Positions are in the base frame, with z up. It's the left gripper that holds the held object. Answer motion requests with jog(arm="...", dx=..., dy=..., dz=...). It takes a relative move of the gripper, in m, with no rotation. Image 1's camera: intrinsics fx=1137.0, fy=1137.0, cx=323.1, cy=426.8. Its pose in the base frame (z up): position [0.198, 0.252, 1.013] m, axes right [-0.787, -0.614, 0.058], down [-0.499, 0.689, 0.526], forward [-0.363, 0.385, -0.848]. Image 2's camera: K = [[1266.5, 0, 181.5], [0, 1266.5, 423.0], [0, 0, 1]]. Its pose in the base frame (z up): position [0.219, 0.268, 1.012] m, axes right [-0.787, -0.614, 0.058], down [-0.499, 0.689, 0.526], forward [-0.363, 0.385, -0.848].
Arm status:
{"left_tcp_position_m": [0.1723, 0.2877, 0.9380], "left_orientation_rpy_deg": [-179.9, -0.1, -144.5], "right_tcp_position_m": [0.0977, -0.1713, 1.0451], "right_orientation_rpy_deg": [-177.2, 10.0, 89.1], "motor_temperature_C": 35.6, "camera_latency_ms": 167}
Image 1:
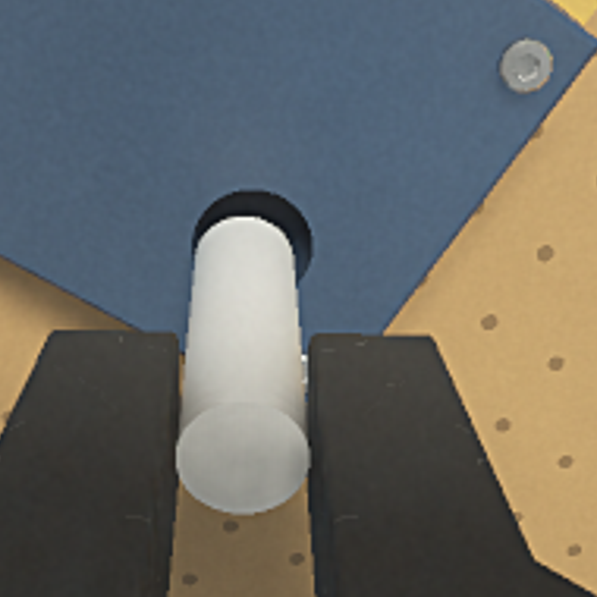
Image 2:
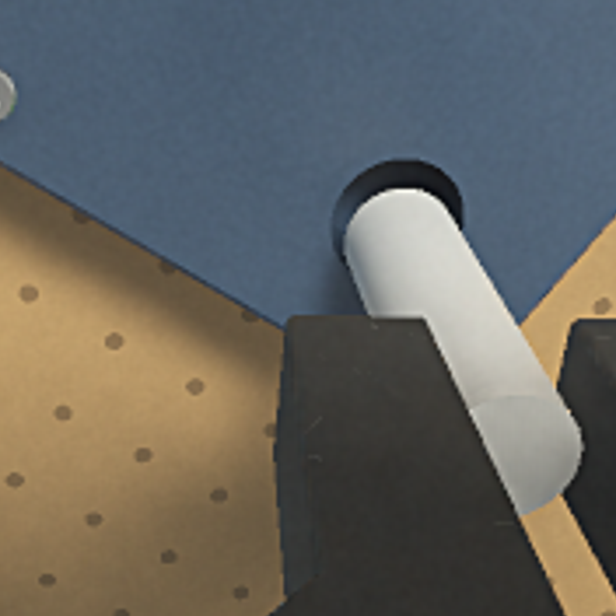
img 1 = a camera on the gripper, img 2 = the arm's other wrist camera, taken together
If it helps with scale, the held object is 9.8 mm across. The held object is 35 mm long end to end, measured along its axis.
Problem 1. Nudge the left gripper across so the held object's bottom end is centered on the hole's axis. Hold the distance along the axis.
jog(arm="left", dx=-0.0008, dy=-0.0003, dz=0.0000)

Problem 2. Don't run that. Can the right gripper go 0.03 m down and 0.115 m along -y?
jog(arm="right", dx=0.0000, dy=-0.1150, dz=-0.0300)
